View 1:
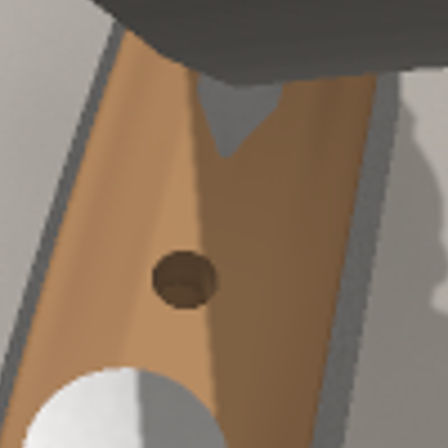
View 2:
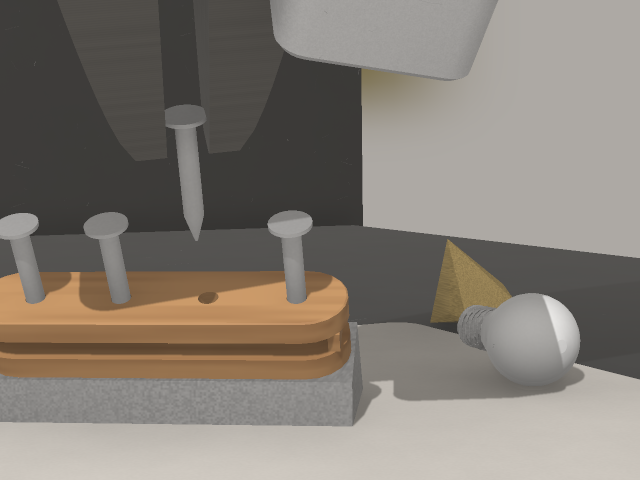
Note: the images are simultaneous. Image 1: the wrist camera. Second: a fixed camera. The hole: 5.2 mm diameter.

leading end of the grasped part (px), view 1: (224, 153)
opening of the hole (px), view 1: (184, 279)
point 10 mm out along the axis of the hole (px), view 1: (195, 214)
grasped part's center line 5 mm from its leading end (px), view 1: (234, 111)
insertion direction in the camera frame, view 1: [-0.18, 0.27, 0.94]
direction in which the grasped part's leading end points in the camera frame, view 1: [-0.18, 0.23, 0.95]
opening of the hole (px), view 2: (208, 297)
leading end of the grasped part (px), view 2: (196, 240)
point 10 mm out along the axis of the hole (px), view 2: (203, 265)
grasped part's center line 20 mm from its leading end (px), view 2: (189, 168)
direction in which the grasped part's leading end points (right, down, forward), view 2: [0.02, 0.84, 0.54]
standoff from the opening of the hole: 16.7 mm
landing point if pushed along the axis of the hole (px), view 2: (204, 295)
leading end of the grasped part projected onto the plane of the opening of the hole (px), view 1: (201, 271)
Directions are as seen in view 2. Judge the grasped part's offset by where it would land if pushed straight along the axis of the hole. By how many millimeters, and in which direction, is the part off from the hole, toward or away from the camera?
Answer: 1.3 mm away from the camera
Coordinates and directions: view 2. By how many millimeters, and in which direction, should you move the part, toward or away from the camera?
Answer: 1.3 mm toward the camera
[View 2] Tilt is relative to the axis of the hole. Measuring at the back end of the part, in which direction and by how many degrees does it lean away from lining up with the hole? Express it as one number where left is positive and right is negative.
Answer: -2°
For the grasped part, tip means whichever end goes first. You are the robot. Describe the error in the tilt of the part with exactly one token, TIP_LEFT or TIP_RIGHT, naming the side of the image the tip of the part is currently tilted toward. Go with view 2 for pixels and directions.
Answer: TIP_LEFT
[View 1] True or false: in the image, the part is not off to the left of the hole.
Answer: True
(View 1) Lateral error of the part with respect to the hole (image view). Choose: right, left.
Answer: Right
